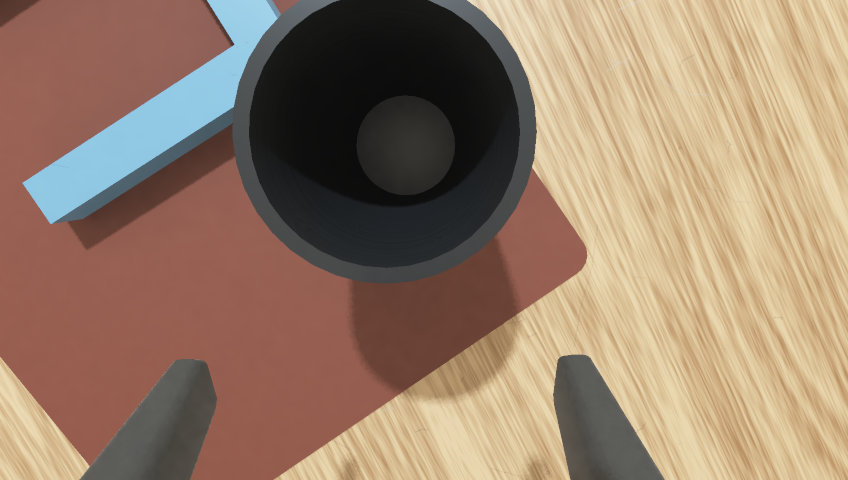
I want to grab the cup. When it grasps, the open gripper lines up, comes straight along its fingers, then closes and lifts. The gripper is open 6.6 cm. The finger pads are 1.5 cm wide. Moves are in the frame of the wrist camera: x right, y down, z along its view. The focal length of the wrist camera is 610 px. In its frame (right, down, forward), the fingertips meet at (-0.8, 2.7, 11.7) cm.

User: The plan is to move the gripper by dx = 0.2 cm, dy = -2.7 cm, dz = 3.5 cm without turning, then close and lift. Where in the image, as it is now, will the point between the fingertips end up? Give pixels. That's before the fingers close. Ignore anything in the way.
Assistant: (398, 240)

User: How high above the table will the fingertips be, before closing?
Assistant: 8.9 cm

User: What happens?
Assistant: It slips out as the fingers close.

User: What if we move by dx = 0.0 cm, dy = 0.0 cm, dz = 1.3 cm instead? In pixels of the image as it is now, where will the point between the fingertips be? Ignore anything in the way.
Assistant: (387, 365)
